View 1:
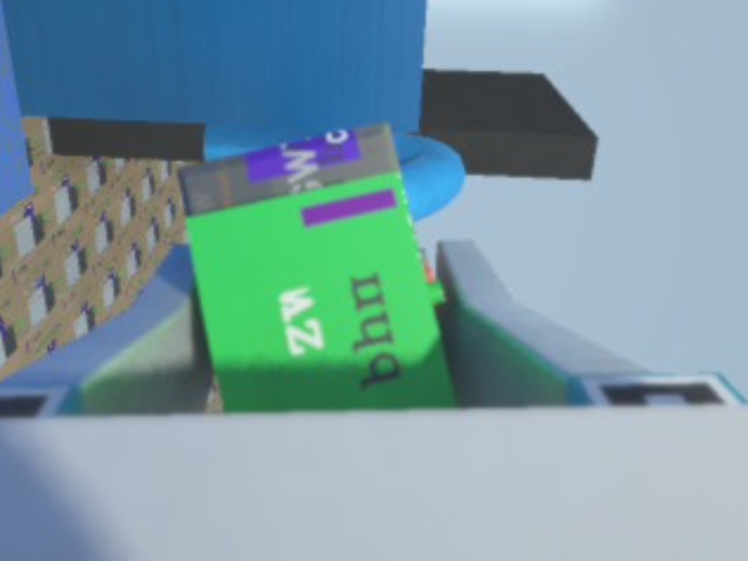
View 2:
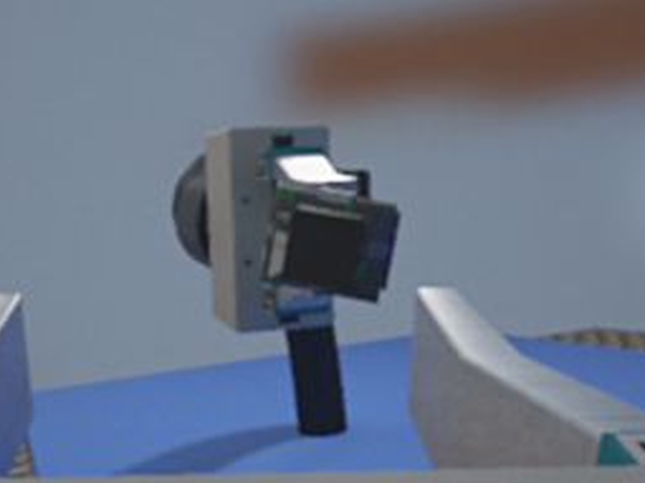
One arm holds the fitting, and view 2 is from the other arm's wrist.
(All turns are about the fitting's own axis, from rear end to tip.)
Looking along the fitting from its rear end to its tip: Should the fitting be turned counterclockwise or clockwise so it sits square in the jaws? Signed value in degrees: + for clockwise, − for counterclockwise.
+12.0
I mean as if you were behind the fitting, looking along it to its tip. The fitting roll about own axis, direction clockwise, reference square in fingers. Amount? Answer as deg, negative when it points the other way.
-12.0
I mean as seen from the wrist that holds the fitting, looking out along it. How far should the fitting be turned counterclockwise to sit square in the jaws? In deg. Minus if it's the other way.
-12.0
